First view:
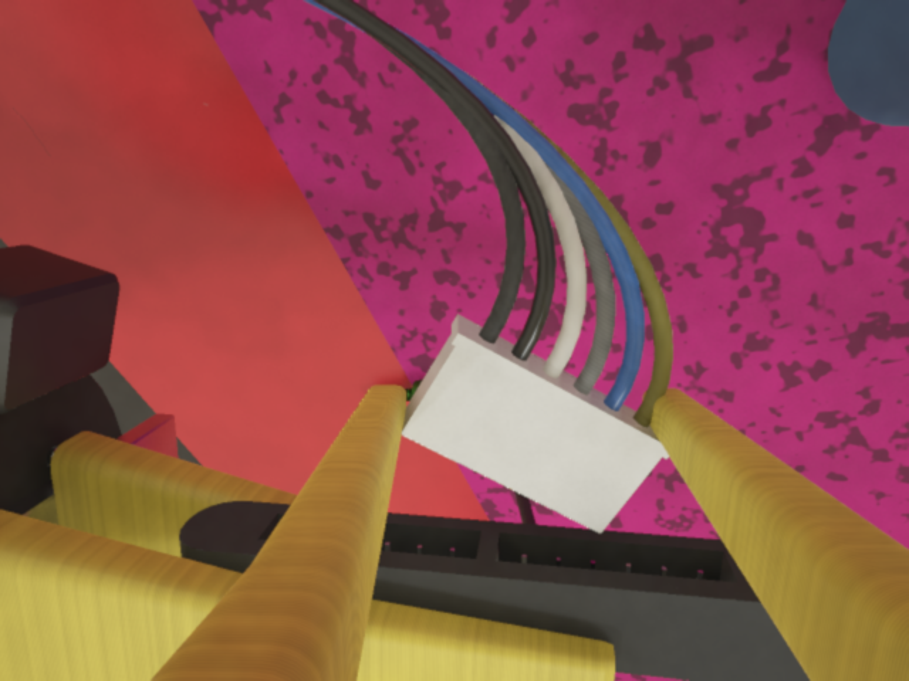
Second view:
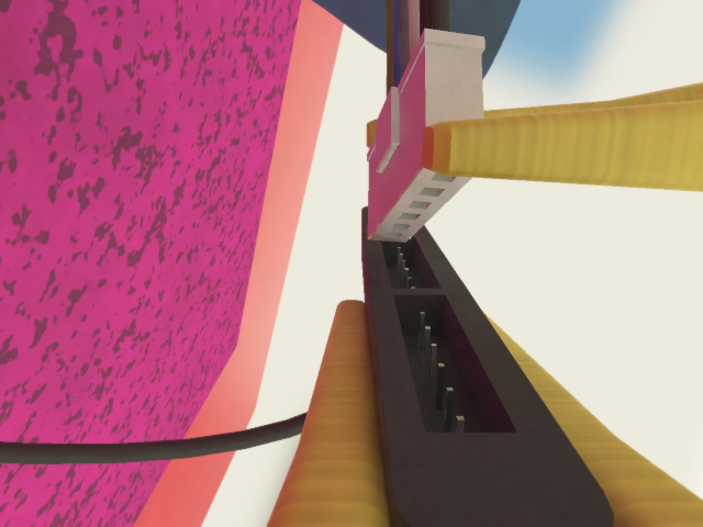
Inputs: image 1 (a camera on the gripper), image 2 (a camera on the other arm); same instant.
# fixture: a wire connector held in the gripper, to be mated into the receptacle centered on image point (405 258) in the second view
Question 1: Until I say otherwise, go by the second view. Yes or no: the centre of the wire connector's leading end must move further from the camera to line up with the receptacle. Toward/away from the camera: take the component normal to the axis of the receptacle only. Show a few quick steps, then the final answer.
The second view: leading end at (414, 211), receptacle at (405, 258)
The first view: leading end at (501, 472), receptacle at (611, 556)
Let g be the gap along the axis, d the offset away from the second view's camera, and s the offset to the right in the second view
s ≈ 1.4 mm
In the second view it looks 8.2 mm out along the axis: 0.96 g + 0.27 d = 8.2
In the first view it looks -19.4 mm across the axis (right is positive): 1.0 d + 0.02 s = -19.4
Solving: g = 14.0 mm, d = -19.4 mm
Final answer: yes
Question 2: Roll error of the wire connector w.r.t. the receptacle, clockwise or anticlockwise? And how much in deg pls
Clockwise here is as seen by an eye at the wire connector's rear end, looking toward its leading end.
9° anticlockwise
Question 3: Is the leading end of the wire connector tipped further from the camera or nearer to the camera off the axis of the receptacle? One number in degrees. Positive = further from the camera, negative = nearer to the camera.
-30
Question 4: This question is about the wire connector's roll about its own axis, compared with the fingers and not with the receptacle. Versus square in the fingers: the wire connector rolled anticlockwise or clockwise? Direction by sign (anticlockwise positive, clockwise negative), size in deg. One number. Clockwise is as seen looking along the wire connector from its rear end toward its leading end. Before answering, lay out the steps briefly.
Across its leading end, its midline runs from (390, 209) to (438, 212)
Square in the fingers, that would run from (390, 209) to (438, 212)
So it's rolled about 0°
Final answer: 0
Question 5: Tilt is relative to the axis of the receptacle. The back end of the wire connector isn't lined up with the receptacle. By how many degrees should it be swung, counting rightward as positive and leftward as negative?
+2°
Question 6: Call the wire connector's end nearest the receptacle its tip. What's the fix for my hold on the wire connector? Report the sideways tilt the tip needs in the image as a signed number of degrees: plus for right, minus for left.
-2°
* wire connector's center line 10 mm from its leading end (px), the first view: (532, 428)
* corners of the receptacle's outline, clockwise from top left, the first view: (499, 532), (723, 551), (738, 582), (495, 560)
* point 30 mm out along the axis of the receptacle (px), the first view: (625, 392)
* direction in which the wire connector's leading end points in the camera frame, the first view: [-0.50, 0.81, 0.31]
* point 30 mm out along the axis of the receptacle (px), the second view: (409, 114)
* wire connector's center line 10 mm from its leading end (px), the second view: (414, 157)
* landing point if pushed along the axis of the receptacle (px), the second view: (411, 287)
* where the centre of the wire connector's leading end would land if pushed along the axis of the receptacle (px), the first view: (499, 543)
